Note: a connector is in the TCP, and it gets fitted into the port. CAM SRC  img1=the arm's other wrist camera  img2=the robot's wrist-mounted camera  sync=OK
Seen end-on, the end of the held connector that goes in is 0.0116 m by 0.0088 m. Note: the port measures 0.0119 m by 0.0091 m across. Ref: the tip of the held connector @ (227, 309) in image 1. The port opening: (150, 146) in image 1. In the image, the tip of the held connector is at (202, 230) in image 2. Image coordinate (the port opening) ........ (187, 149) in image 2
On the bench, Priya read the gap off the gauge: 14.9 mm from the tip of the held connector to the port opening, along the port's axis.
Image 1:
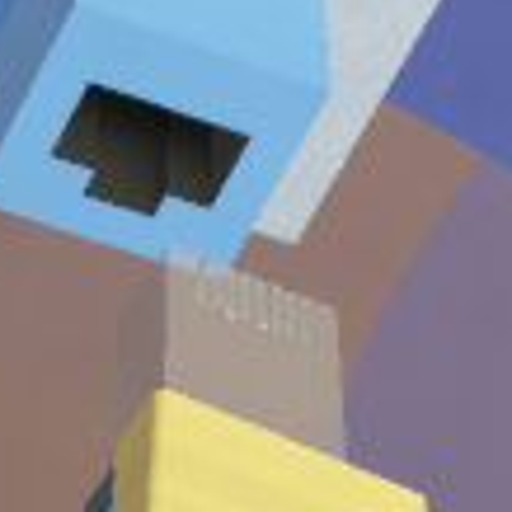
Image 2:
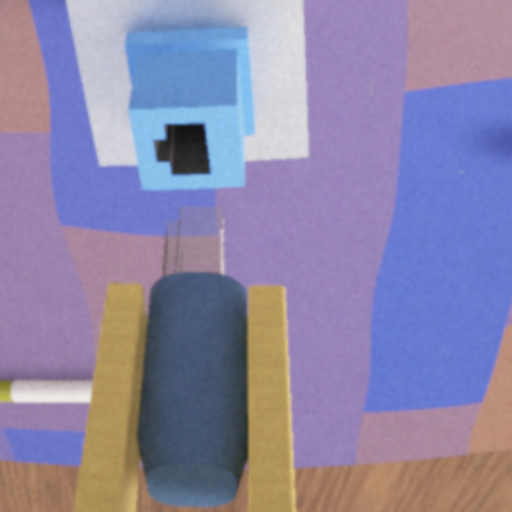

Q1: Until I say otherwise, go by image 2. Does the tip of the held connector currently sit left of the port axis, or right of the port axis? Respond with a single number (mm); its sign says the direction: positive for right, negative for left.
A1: 3.1

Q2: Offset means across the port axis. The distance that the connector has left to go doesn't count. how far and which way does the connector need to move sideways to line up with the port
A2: 3.1 mm left

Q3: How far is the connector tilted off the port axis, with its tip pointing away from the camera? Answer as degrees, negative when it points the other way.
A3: 0

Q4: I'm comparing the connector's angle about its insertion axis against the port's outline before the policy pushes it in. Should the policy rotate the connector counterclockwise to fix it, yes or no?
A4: Yes.

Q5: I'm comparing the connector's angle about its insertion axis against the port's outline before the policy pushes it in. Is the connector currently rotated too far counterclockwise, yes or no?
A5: No.

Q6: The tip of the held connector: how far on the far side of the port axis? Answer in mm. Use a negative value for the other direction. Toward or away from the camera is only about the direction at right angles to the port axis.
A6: 4.1

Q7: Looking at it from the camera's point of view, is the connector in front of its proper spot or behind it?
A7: behind
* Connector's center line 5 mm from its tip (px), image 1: (227, 374)
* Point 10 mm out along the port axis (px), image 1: (146, 257)
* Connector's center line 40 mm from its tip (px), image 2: (193, 446)
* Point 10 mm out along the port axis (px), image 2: (185, 190)
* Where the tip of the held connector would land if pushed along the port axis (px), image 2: (204, 168)
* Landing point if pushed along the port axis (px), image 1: (225, 140)
